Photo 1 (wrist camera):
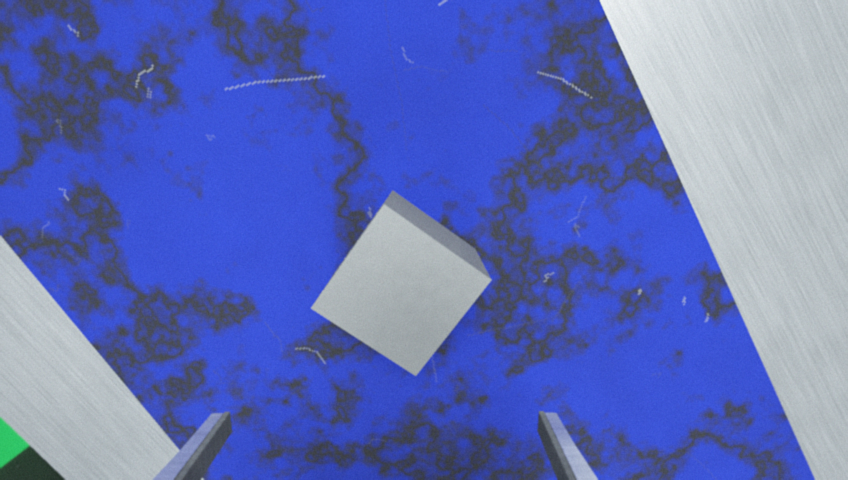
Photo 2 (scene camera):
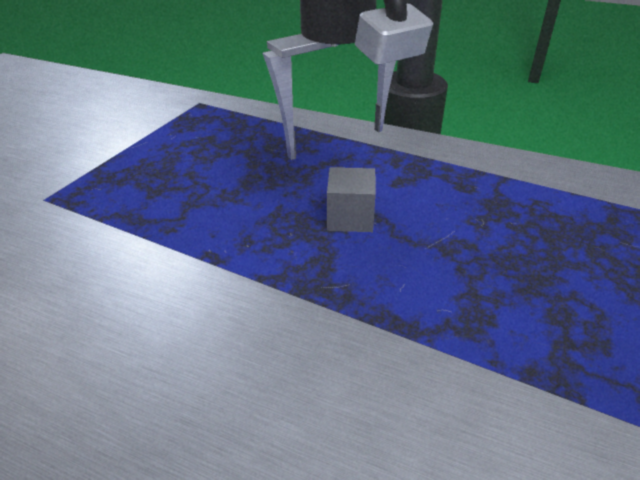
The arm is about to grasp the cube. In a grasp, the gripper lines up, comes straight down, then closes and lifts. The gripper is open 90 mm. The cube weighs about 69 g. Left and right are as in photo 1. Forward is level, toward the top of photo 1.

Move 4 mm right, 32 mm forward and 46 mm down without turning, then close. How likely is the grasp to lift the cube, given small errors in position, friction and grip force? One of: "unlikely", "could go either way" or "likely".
likely
